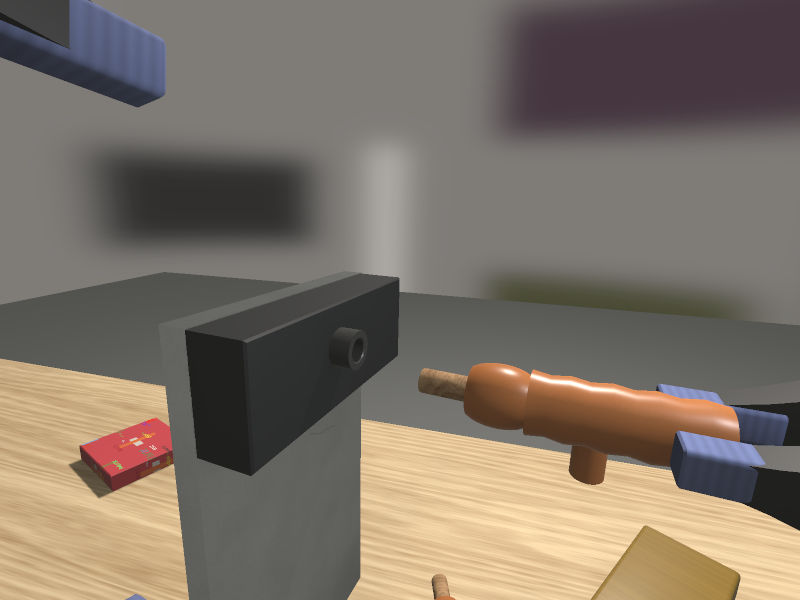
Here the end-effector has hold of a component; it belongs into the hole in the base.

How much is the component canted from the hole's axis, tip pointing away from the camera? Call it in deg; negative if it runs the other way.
1
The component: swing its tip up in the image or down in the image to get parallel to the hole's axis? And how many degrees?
down, 1°
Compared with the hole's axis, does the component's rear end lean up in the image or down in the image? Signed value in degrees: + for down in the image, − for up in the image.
1
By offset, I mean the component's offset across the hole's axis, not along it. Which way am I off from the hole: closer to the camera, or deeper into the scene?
Deeper into the scene.
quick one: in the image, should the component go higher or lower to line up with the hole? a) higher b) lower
a
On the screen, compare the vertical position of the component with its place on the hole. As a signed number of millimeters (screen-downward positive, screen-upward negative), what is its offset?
+5.2 mm
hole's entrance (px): [358, 350]
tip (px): [422, 380]
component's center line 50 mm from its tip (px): [611, 418]
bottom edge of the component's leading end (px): [420, 392]
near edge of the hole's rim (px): [353, 349]
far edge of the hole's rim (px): [363, 351]
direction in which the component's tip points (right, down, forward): [-0.91, -0.12, 0.39]
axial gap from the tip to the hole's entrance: 21.0 mm
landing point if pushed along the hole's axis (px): [358, 367]
